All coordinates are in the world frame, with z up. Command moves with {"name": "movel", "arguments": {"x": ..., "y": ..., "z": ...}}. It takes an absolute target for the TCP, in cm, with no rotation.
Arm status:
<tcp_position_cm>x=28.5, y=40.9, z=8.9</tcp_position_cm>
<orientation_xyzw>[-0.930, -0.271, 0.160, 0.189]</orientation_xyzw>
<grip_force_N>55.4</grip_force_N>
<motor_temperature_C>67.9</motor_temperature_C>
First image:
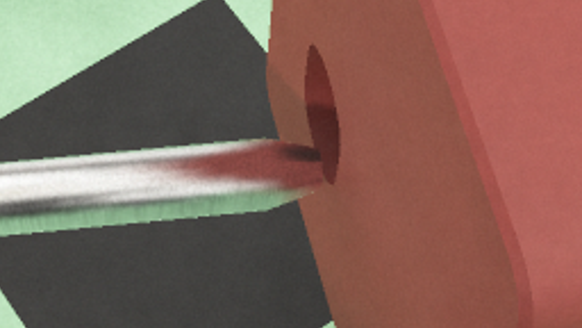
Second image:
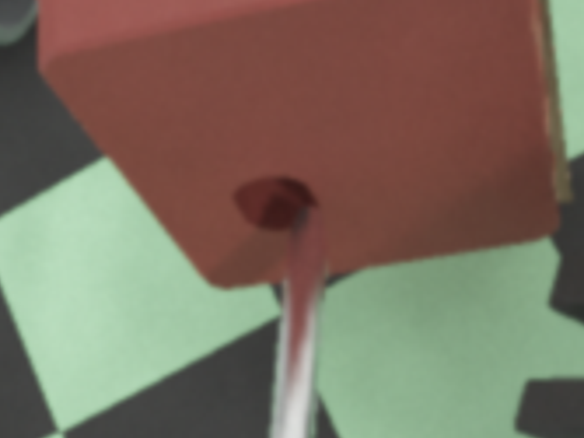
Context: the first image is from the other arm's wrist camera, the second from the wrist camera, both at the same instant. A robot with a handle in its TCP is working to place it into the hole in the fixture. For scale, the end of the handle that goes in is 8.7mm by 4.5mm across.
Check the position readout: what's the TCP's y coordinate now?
40.9
